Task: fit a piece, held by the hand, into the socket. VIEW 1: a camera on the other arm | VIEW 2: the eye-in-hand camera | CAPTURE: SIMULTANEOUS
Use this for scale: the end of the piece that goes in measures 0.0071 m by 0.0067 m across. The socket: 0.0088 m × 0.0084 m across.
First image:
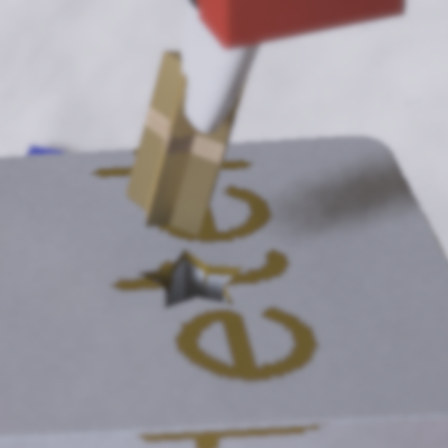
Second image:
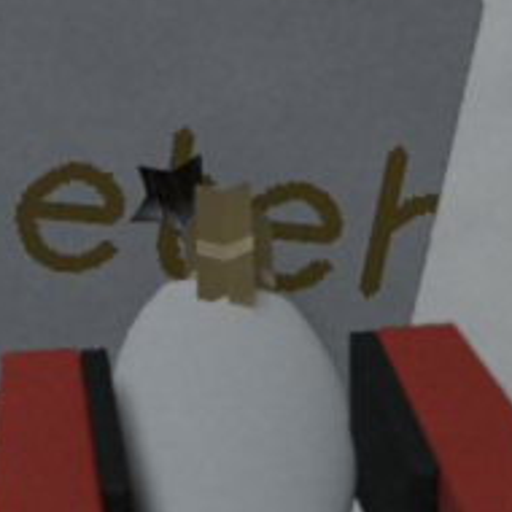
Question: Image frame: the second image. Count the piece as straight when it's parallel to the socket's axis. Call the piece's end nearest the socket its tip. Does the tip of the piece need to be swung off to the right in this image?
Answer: No.

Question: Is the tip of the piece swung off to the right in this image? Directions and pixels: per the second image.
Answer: Yes.

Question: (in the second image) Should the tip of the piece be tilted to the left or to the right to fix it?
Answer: The tip should be tilted to the left.

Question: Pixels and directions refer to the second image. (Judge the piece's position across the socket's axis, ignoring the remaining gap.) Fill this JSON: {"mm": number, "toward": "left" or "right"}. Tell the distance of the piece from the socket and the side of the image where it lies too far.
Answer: {"mm": 4, "toward": "right"}

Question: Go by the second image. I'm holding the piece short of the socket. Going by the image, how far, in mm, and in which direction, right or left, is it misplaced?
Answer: 4 mm, right

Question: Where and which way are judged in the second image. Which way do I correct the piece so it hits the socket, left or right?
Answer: left

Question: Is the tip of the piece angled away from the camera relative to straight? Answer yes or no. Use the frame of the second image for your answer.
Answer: no
